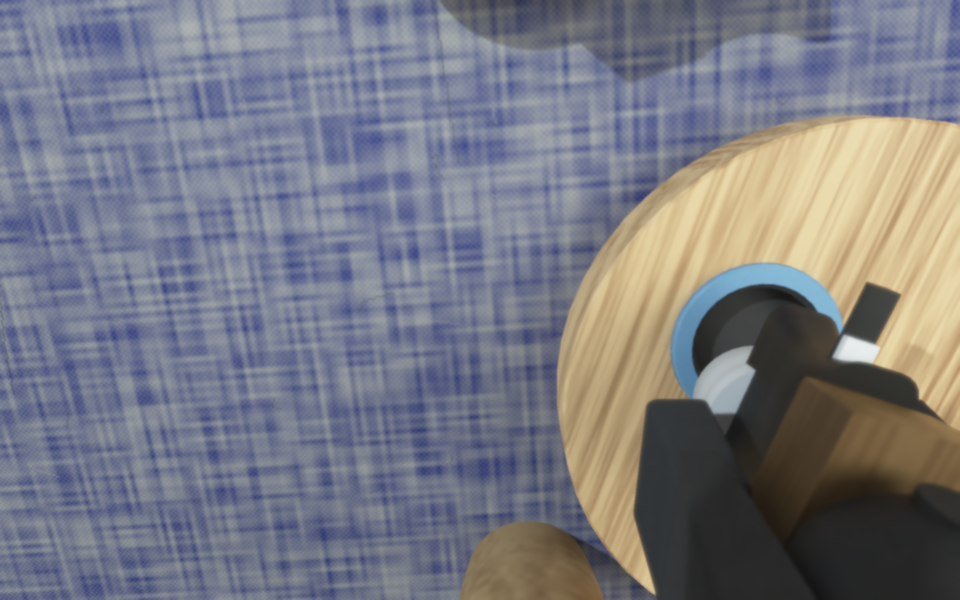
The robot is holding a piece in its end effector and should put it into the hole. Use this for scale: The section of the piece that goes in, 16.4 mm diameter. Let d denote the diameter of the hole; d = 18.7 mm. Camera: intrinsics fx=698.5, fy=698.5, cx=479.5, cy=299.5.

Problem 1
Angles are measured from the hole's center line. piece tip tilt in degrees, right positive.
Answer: 3
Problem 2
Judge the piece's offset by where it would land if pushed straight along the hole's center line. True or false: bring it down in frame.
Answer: False
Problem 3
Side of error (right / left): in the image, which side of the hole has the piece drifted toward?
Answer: Left
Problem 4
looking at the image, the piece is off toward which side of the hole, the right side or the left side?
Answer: the left side
